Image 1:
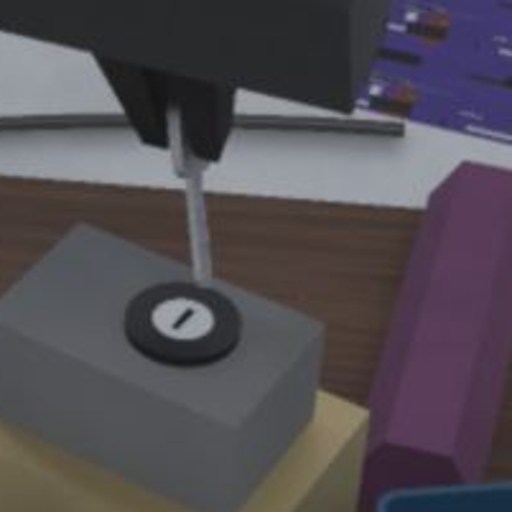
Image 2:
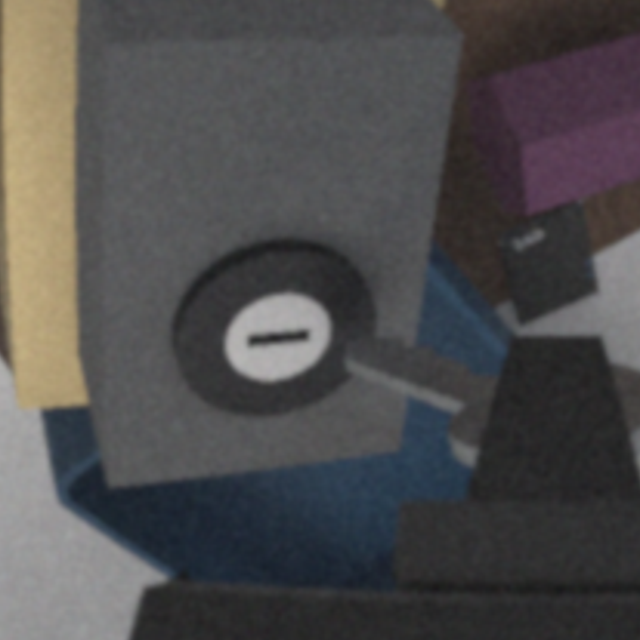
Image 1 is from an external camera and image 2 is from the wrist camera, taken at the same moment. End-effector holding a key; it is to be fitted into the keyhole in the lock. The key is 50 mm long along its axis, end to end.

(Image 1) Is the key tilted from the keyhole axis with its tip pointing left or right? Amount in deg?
right, 10.1°
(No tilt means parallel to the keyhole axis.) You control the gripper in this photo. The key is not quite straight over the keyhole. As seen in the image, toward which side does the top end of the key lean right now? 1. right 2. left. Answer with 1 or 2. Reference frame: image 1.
2
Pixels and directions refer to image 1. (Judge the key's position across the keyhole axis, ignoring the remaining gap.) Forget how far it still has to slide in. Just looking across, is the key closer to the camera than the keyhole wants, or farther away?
farther away
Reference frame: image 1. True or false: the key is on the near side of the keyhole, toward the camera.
False
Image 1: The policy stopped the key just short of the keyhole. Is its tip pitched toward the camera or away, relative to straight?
Its tip is pitched toward the camera.
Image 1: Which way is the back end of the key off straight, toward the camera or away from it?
Away from the camera, by 26.2°.
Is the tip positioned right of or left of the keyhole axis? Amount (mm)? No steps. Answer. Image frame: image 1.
right, 5 mm
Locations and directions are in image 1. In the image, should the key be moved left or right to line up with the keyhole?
Left
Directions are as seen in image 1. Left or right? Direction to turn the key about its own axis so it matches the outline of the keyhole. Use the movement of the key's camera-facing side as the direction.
left
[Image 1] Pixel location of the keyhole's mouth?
[183, 319]
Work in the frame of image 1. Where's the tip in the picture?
[205, 286]
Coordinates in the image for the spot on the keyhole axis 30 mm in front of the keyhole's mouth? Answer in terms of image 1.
[190, 220]
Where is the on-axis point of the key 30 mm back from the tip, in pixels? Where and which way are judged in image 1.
[193, 165]
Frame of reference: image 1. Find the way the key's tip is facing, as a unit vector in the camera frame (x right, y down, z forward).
[0.10, 0.99, 0.14]
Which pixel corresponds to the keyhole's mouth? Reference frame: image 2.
[278, 337]
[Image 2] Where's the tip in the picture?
[356, 346]
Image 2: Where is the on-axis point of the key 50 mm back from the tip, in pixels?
[636, 444]
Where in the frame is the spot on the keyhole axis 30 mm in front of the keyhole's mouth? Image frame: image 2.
[346, 489]
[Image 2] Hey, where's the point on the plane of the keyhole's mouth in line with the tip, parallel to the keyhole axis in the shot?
[349, 331]
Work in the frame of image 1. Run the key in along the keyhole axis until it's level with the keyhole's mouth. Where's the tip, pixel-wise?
[204, 297]
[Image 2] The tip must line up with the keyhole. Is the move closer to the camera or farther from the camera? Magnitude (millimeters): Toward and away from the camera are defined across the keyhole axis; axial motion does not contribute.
closer, 4 mm
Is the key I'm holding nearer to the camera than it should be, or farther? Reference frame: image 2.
It's farther than it should be.
